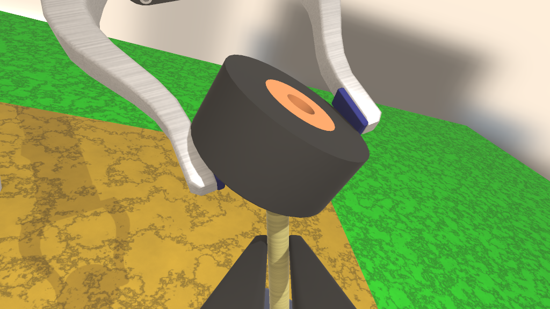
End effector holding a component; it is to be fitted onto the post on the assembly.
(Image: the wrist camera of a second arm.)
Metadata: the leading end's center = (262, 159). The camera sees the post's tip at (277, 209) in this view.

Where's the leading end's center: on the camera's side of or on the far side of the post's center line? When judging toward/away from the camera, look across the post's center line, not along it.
Camera's side

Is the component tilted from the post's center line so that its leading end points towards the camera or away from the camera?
Away

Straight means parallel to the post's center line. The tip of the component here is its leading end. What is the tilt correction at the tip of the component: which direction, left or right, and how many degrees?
Right, 33°

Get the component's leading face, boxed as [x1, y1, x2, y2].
[189, 111, 324, 219]

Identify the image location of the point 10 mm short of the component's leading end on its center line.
(281, 131)

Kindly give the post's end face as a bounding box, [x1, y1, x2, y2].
[266, 203, 288, 216]

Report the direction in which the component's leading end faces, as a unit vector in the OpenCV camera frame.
[-0.53, 0.74, 0.42]

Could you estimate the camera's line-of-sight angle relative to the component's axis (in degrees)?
63

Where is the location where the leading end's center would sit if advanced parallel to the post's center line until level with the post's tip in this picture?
(264, 212)
